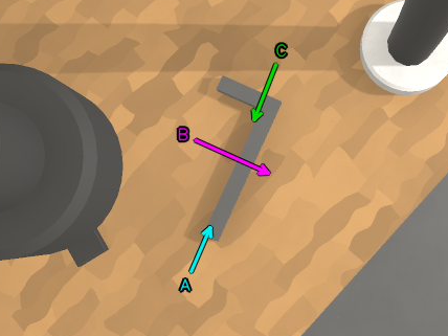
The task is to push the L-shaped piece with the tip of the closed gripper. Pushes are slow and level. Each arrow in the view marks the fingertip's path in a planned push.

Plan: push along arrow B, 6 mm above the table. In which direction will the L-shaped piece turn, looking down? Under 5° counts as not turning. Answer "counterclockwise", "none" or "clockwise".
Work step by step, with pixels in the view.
The push goes from [195, 140] to [268, 173].
In the view, it goes mostly right.
The center of mass is at [243, 149].
The push's line passes below the center of mass.
Pushing right, below the center of mass, turns it counterclockwise.
Answer: counterclockwise
